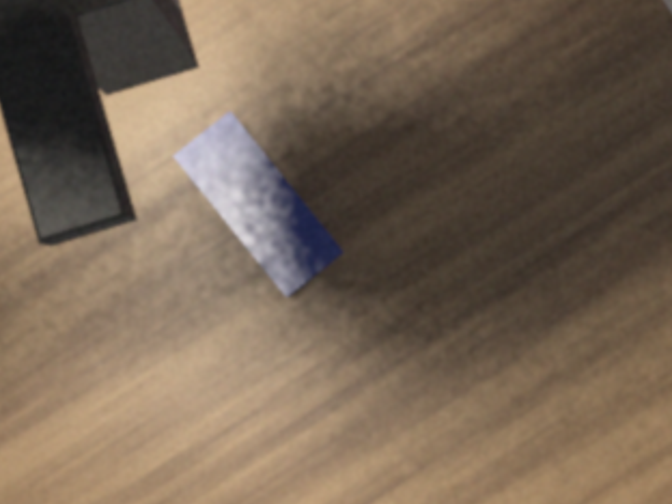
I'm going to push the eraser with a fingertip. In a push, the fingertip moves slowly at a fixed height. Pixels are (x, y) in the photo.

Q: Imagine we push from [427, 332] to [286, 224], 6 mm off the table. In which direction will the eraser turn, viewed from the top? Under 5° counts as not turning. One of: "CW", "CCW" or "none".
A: none
